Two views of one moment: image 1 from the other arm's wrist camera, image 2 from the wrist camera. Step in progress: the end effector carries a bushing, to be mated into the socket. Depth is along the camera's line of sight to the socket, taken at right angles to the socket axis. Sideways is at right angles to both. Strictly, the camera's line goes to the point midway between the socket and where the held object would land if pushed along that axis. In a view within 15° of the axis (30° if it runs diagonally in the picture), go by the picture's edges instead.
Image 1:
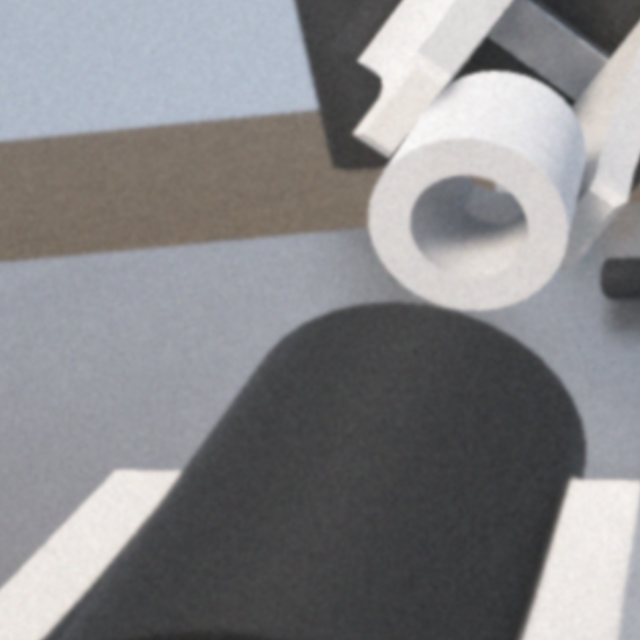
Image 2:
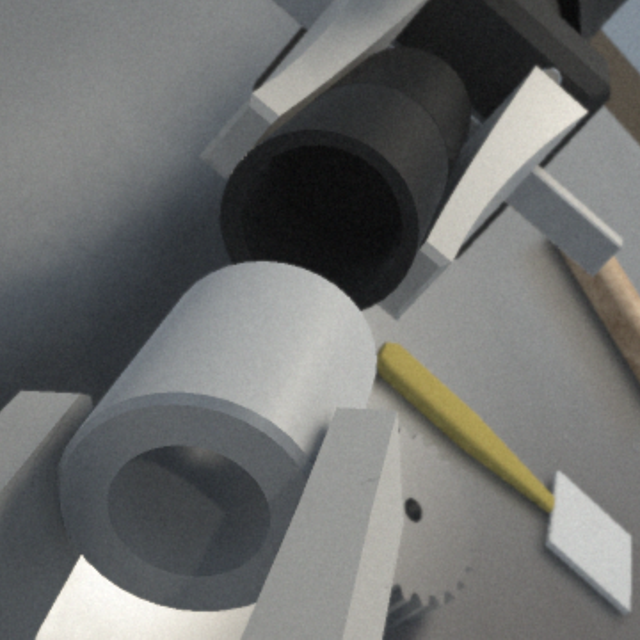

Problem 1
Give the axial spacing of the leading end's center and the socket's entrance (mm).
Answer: 29.0 mm

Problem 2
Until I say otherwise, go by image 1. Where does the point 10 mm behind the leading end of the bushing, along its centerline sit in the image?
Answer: x=488, y=183

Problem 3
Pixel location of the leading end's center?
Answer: x=469, y=227

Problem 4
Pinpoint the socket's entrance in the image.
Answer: x=417, y=442

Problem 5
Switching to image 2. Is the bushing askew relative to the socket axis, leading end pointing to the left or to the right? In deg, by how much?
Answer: Left, 1°

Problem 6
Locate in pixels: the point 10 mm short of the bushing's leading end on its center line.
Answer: x=234, y=425

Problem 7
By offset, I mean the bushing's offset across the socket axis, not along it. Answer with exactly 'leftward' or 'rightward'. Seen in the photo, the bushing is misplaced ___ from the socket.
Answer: rightward

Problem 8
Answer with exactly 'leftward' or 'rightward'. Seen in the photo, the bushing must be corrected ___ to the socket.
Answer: leftward

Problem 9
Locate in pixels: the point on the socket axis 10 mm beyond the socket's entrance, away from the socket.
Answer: x=294, y=258

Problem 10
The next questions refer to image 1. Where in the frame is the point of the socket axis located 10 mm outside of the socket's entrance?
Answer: x=455, y=358

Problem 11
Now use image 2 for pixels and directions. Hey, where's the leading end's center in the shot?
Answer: x=271, y=355

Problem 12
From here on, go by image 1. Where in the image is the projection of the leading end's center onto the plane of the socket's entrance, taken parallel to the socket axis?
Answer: x=366, y=426

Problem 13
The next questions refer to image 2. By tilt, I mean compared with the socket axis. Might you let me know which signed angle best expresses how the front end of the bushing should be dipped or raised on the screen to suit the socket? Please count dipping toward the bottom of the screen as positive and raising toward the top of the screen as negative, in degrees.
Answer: +4°

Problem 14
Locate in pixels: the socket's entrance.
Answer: x=319, y=226

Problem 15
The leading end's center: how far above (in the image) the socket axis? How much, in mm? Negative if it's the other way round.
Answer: -1.2

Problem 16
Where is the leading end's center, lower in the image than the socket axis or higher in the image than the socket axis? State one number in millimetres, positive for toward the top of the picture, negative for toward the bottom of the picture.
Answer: -1.2

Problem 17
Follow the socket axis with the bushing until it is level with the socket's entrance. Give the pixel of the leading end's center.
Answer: x=349, y=235
